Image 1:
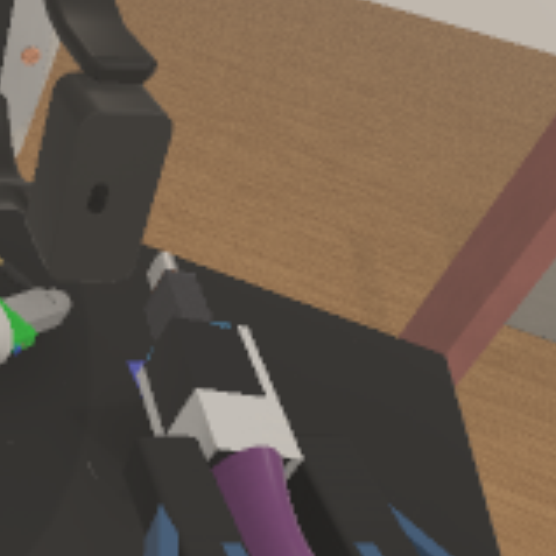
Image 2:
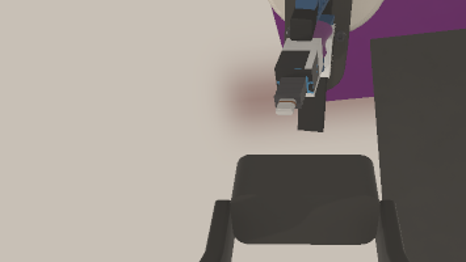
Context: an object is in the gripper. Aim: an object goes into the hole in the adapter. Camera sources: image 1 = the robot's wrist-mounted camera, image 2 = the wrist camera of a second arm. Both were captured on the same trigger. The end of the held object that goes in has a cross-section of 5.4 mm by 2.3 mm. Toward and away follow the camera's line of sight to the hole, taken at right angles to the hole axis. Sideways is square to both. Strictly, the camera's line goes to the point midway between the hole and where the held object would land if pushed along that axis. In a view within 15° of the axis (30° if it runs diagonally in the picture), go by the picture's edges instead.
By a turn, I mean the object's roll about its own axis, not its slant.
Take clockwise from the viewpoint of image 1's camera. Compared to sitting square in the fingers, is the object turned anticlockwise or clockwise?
Clockwise
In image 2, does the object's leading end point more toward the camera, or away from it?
Toward
